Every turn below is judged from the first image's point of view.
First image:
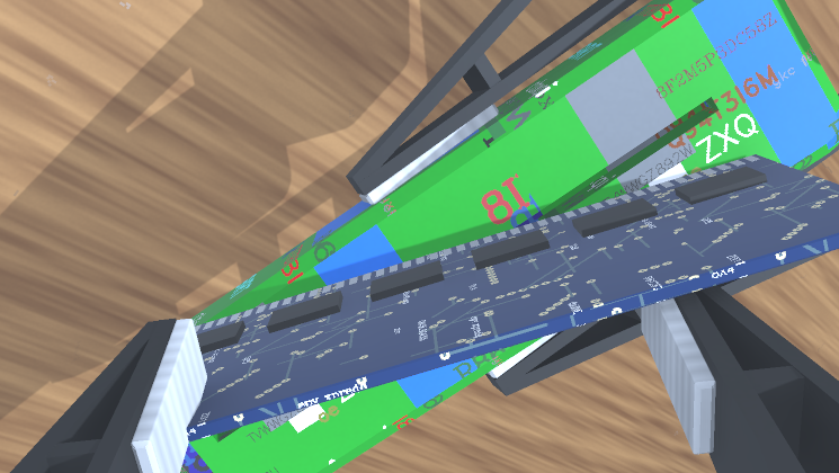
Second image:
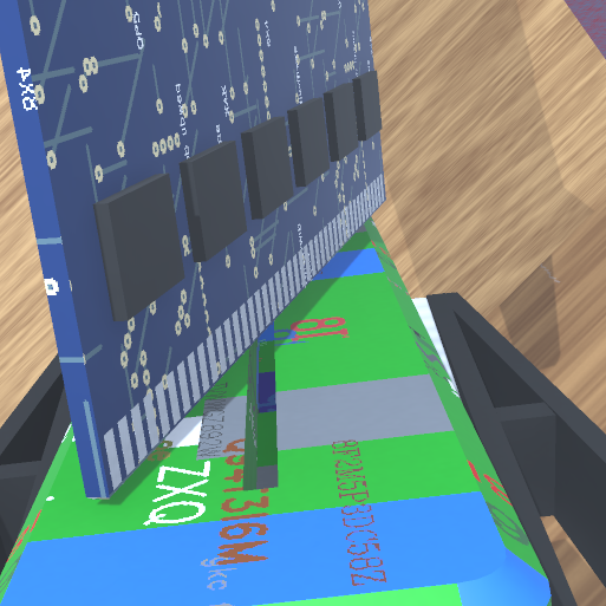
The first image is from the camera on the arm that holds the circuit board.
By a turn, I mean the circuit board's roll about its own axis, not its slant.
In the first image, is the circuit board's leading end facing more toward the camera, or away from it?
away
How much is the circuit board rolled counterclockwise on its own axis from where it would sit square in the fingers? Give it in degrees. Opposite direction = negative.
10
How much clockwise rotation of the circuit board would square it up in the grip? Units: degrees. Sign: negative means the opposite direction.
10
